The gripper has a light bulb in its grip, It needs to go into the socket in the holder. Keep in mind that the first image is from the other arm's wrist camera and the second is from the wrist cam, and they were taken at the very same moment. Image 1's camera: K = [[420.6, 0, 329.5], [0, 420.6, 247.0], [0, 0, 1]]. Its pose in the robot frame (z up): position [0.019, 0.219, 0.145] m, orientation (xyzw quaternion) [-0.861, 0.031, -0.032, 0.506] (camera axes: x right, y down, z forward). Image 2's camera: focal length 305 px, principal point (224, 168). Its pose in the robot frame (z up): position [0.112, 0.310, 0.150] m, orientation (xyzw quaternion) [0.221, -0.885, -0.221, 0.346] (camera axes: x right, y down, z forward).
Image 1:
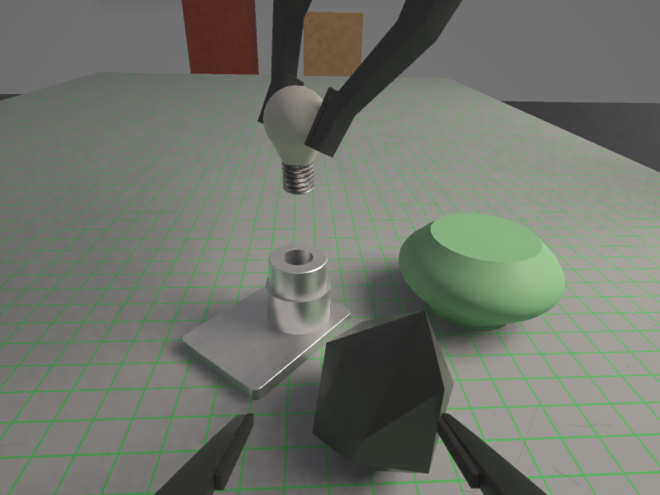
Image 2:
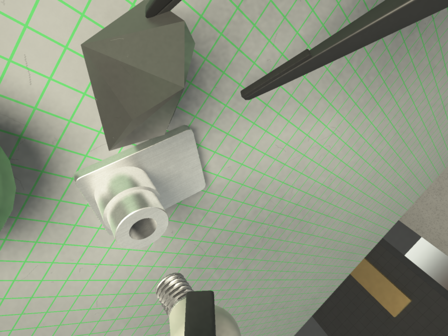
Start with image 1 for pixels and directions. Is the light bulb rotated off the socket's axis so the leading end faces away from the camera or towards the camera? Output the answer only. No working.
Away
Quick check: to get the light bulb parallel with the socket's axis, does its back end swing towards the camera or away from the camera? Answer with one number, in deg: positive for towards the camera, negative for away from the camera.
-6
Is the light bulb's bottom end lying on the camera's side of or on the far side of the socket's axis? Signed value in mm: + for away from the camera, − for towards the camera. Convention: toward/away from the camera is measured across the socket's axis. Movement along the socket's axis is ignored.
0.3
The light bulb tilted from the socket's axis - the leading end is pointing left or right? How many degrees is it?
1 degree right
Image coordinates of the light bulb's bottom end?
(298, 188)
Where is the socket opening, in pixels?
(298, 257)
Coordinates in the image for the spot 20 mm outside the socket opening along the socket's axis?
(297, 219)
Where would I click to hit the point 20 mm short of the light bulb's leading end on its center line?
(297, 144)
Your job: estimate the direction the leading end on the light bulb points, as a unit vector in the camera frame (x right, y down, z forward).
[-0.02, 0.82, 0.57]
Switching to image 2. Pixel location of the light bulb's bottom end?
(169, 284)
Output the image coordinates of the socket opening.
(143, 229)
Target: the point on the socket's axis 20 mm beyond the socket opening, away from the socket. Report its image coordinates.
(157, 257)
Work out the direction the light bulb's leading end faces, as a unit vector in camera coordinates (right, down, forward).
[-0.58, -0.46, 0.67]
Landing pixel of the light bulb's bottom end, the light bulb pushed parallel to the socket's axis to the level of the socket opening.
(142, 229)
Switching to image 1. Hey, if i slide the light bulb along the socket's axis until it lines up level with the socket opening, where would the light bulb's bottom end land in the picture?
(299, 256)
